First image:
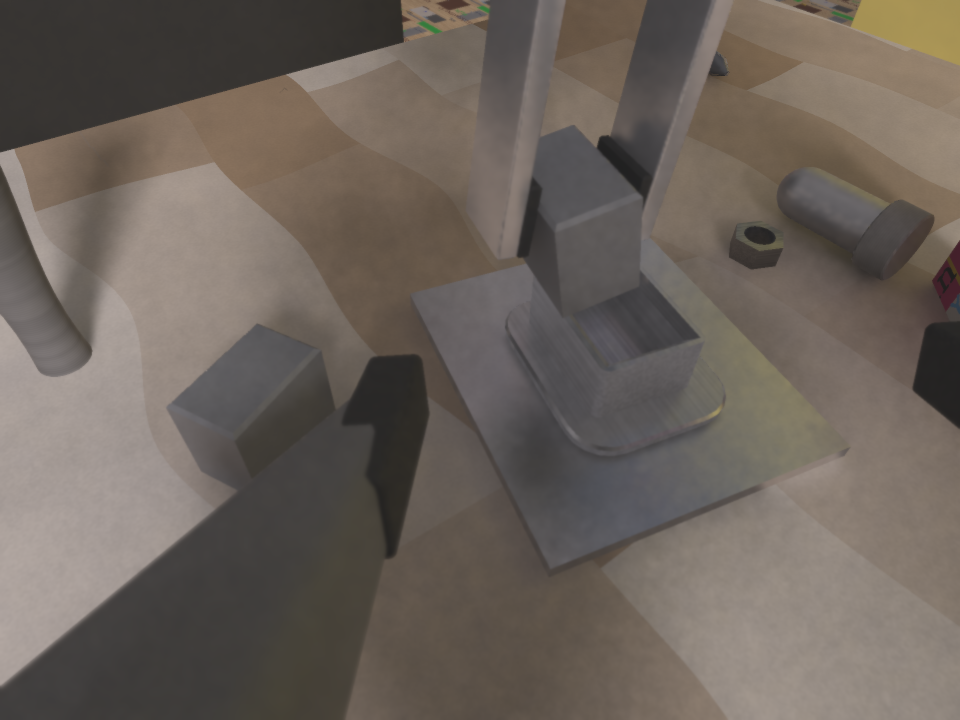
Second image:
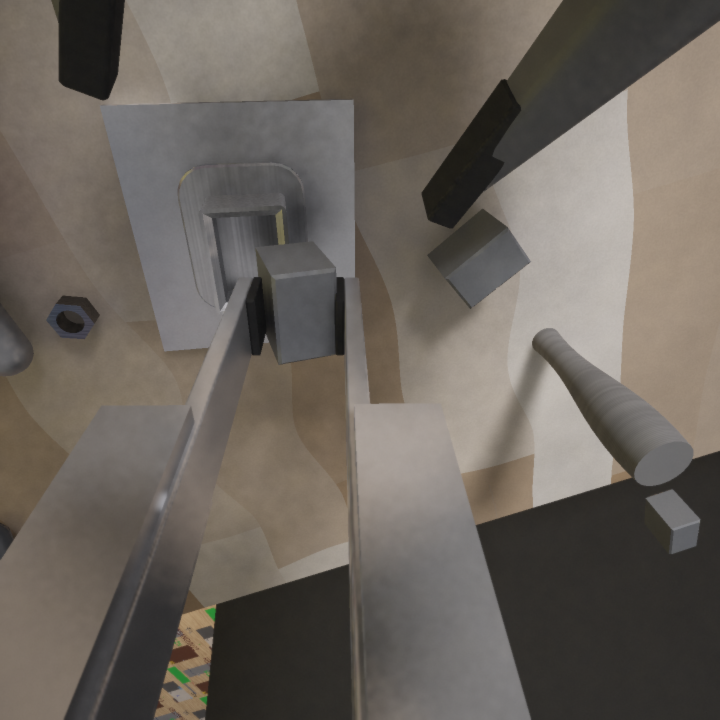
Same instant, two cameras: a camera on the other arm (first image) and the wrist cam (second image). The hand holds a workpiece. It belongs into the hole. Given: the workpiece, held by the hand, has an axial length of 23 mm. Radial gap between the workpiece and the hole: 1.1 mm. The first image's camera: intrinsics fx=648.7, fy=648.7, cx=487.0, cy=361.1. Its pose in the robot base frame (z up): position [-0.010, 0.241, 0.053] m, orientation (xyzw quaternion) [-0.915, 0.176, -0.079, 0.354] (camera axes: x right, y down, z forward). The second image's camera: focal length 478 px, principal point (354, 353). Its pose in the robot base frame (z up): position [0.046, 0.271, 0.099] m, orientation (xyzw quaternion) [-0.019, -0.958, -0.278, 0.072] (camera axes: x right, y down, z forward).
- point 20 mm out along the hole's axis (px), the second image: (246, 290)

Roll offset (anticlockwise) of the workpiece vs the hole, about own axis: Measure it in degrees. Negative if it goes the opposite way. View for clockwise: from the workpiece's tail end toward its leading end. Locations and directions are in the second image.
-1.3

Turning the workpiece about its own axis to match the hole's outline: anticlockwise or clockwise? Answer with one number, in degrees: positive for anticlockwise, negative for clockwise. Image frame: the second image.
1.3
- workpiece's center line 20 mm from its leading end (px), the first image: (566, 183)
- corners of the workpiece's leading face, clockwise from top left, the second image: (258, 248), (309, 243), (312, 317), (265, 324)
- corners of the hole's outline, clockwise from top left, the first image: (549, 276), (619, 257), (687, 333), (610, 357)

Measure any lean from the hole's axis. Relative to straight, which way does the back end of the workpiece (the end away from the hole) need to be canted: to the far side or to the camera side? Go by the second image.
Far side
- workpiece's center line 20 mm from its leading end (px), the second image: (304, 314)
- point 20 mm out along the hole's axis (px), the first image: (632, 226)

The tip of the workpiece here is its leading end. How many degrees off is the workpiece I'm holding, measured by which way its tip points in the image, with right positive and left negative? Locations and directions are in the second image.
-11.0°
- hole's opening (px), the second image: (249, 262)
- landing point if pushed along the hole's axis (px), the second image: (285, 269)
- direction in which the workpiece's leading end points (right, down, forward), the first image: [0.15, 0.60, 0.79]

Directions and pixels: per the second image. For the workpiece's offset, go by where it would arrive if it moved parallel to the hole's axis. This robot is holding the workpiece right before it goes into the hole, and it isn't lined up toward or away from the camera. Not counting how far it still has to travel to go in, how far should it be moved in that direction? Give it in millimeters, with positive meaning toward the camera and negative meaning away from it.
+1.7 mm
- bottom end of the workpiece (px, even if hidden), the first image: (571, 265)
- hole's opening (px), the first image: (615, 303)
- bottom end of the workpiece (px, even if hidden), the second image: (286, 285)
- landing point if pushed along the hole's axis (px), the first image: (565, 307)
